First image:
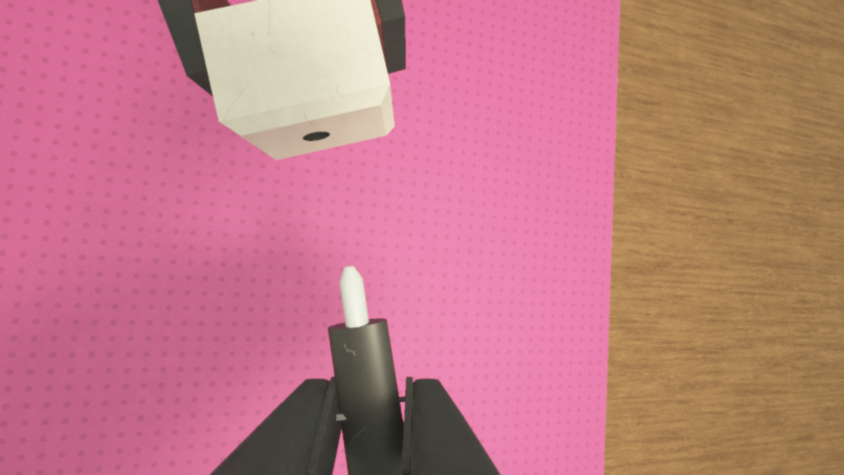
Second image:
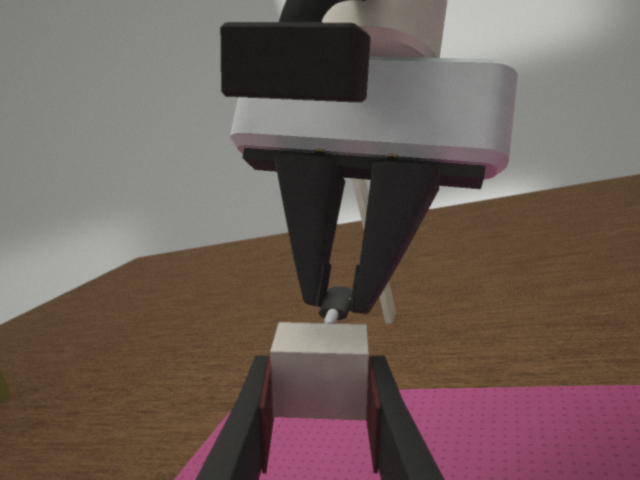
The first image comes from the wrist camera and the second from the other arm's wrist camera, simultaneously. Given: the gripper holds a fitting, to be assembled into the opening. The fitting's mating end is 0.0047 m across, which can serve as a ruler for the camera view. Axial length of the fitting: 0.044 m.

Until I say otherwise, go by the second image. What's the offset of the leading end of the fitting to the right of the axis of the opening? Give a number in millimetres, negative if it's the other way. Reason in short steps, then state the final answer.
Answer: Tip at (329,324), opening at (326,350)
Gap along the axis ≈ 26.1 mm
Pushed straight in, it lands at (326,359)
Its miss has a component of 1.1 px right
Scale that way ≈ 2.91 px/mm
Offset = 1.1 / 2.91 = 0.4 mm
Final answer: 0.4
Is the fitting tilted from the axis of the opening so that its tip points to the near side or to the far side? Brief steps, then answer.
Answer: Tip at (329,324)
30 mm back along its center line: (337,301)
If it were straight, that would be at (331,293)
The difference has a component of 6.6 px to the far side
At about 2.01 px/mm, that's 6.6 / 2.01 = 3.3 mm
Its rear end leans asin(3.3 / 30) = 6° that way, so its tip points to the near side
Final answer: near side
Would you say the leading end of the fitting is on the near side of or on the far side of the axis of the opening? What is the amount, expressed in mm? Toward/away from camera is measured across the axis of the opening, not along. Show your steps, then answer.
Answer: The second image: tip at (329,324), opening at (326,350)
The first image: tip at (348,266), opening at (316,136)
Let g be the gap along the axis, d the offset away from the second image's camera, and s the offset to the right in the second image
s ≈ 0.4 mm
In the second image it looks 10.1 mm out along the axis: 0.5 g - 0.86 d = 10.1
In the first image it looks 25.9 mm out along the axis: 0.95 g + 0.3 d + 0.07 s = 25.9
Solving: g = 26.1 mm, d = 3.5 mm
Final answer: far side, 3.5 mm
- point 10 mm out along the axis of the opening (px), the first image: (328,186)
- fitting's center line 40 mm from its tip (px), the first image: (376,453)
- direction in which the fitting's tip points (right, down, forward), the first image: [-0.13, -0.99, -0.09]
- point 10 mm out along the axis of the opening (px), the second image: (327,336)
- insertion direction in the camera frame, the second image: [-0.06, 0.30, -0.95]
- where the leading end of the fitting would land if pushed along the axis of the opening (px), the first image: (319,141)
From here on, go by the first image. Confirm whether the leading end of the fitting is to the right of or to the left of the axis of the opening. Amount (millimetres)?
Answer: right, 0.4 mm
